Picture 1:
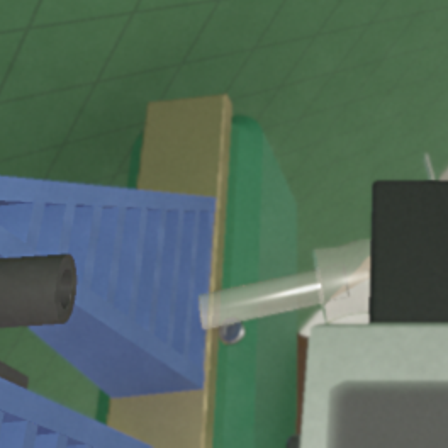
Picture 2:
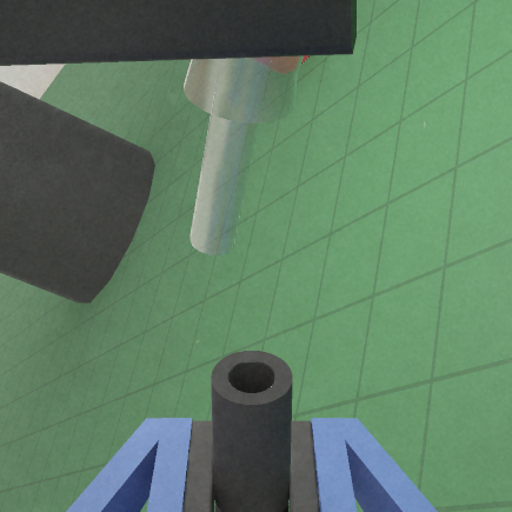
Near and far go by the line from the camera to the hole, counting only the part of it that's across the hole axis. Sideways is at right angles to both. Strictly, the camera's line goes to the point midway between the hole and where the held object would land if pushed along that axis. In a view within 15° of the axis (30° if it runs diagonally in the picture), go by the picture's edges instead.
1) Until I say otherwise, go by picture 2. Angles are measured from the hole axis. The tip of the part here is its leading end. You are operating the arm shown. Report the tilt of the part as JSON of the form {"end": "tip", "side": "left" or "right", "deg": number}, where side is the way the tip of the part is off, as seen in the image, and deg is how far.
{"end": "tip", "side": "left", "deg": 9.8}

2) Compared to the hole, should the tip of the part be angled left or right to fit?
Right.

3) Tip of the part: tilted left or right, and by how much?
Left by 9.8°

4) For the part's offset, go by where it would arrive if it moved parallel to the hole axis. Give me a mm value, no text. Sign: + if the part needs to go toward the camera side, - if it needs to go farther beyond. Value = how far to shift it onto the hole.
-1.1

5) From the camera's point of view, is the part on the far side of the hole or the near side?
The near side

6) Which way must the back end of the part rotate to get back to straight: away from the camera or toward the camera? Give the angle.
Away from the camera, 4.4°

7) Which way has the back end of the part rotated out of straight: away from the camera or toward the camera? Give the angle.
Toward the camera, 4.4°

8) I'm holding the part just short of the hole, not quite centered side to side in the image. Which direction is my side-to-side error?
Leftward.

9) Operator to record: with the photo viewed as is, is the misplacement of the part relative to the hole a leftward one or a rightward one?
Leftward

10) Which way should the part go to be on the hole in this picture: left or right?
right
